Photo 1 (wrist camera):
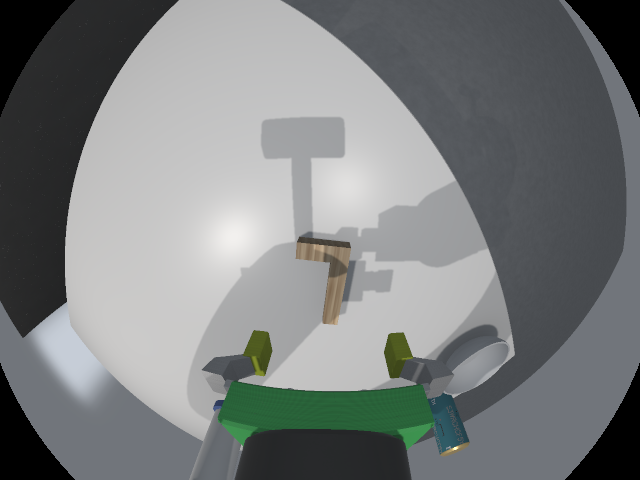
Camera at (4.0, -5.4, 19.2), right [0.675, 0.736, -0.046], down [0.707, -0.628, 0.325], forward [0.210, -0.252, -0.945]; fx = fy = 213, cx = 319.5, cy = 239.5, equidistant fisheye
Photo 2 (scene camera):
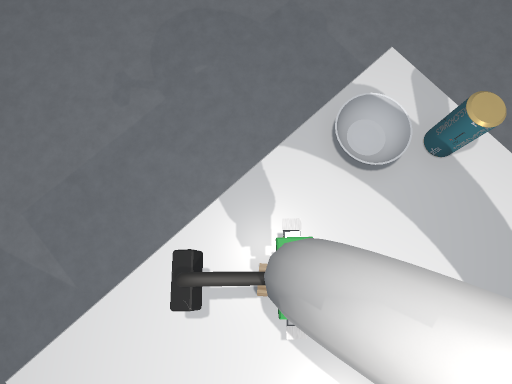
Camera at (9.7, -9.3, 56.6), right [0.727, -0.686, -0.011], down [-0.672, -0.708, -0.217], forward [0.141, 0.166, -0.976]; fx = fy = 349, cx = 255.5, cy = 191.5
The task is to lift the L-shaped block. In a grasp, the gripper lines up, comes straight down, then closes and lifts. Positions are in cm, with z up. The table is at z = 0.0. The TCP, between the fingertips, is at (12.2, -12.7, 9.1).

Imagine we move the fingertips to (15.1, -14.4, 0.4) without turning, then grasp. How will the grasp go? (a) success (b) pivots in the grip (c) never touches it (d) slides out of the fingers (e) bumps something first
a

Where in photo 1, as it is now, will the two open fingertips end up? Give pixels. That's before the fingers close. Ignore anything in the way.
(299, 306) and (370, 307)
